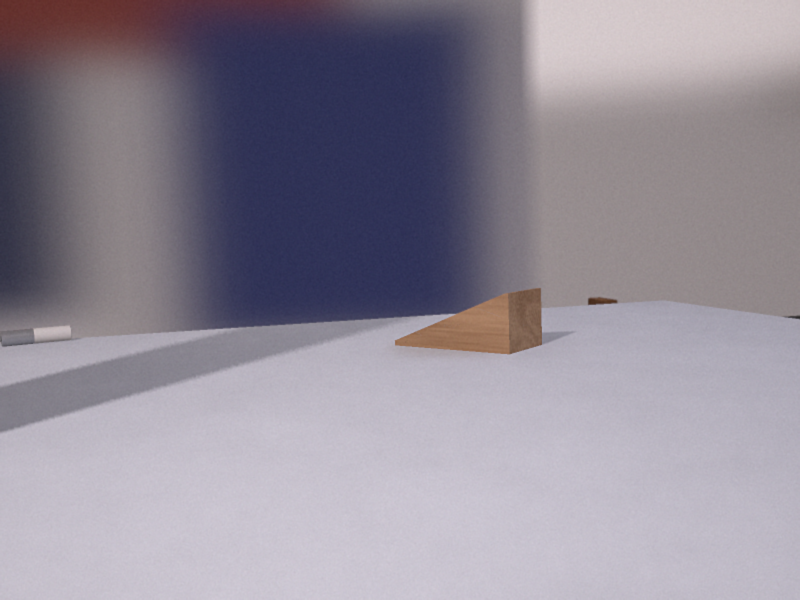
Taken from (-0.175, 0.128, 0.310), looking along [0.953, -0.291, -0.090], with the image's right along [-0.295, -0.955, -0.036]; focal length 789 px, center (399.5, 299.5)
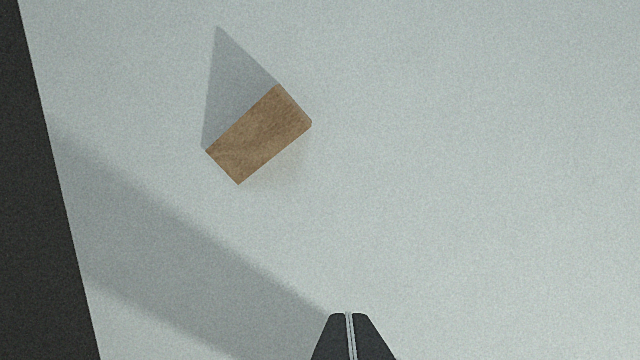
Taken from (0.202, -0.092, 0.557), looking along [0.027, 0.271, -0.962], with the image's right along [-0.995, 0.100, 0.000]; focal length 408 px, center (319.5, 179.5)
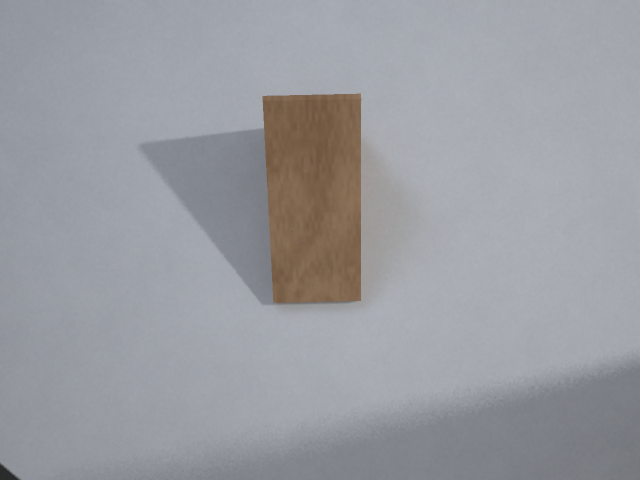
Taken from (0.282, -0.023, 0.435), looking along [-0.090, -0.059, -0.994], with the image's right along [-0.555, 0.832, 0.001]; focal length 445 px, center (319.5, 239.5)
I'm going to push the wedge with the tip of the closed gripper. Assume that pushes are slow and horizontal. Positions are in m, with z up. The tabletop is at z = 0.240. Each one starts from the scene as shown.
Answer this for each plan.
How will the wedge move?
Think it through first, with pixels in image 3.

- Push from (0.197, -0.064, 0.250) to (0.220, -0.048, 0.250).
Center of mass: (314, 181)
Path: (350, 73) to (352, 135)
Looking along the push, its line passes 0.017 m left of the center of mass.
Pushing on the left turns it clockwise.
Answer: It slides, and turns clockwise by about 10° (seen from above).

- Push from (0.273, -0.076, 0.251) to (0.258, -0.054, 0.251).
Center of mass: (314, 181)
Path: (228, 200) to (290, 198)
Looking along the push, its line passes 0.007 m right of the center of mass.
Pushing on the right turns it counterclockwise.
Answer: It slides, and turns counterclockwise by about 5° (seen from above).

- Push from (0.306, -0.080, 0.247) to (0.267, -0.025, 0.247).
Center of mass: (314, 181)
Path: (177, 259) to (336, 255)
Looking along the push, its line passes 0.031 m right of the center of mass.
Pushing on the right turns it counterclockwise.
Answer: It slides, and turns counterclockwise by about 40° (seen from above).

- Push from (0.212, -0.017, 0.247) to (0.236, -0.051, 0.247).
Center of mass: (314, 181)
Path: (420, 162) to (324, 164)
Looking along the push, its line passes 0.009 m right of the center of mass.
Pushing on the right turns it counterclockwise.
Answer: It slides, and turns counterclockwise by about 15° (seen from above).

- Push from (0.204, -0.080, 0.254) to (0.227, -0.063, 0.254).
Center of mass: (314, 181)
Path: (311, 62) to (312, 126)
The line of the push goes through the center of mass.
That leaves almost no lever to turn it.
Answer: It slides along with almost no turn.

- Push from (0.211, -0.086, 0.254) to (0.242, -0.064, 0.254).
Center of mass: (314, 181)
Path: (289, 66) to (291, 154)
Looking along the push, its line passes 0.009 m right of the center of mass.
Pushing on the right turns it counterclockwise.
Answer: It slides, and turns counterclockwise by about 20° (seen from above).
